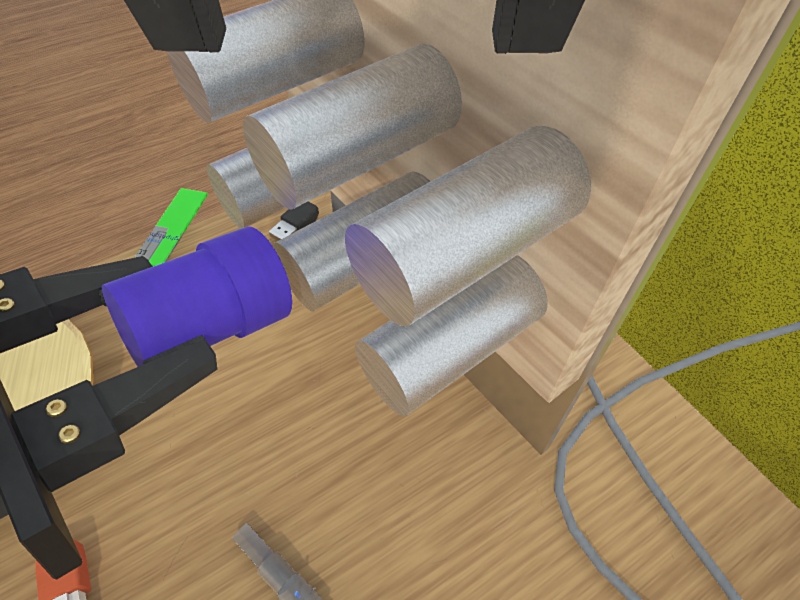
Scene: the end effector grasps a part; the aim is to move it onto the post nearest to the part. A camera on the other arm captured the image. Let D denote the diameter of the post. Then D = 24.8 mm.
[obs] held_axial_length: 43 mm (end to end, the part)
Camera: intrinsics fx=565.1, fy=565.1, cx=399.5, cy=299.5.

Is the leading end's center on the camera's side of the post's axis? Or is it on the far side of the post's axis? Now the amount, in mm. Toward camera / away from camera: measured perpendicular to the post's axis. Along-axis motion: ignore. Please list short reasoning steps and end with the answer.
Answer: Leading end at (266, 272), post at (294, 277)
Gap along the axis ≈ 7.1 mm
Pushed straight on, it lands at (285, 262)
Its miss has a component of 0.6 px towards the camera
Scale that way ≈ 0.78 px/mm
Offset = 0.6 / 0.78 = 0.8 mm
Answer: Camera's side, 0.8 mm

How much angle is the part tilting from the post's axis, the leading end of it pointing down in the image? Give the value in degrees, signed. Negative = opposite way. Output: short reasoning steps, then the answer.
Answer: Leading end at (266, 272)
30 mm back along its center line: (171, 311)
If it were straight, that would be at (175, 321)
The difference has a component of 10.6 px up in the image
At about 3.56 px/mm, that's 10.6 / 3.56 = 3.0 mm
Its tail end leans asin(3.0 / 30) = 6° that way, so its leading end points down in the image
Answer: 6

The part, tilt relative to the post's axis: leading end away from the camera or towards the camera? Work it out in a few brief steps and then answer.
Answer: If it were straight, the part would be seen about 78° from end-on
It's seen about 69° from end-on
Its tail end leans 78 - 69 = 9° towards the camera, so its leading end points away from the camera
Answer: Away
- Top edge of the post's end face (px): (274, 243)
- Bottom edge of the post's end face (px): (313, 311)
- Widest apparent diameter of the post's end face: 79 px
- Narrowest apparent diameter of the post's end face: 19 px
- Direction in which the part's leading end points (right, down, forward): [0.76, -0.39, 0.52]
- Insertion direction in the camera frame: [0.79, -0.49, 0.38]
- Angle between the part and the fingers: 0°
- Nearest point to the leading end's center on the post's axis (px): (274, 288)
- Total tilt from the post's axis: 11°
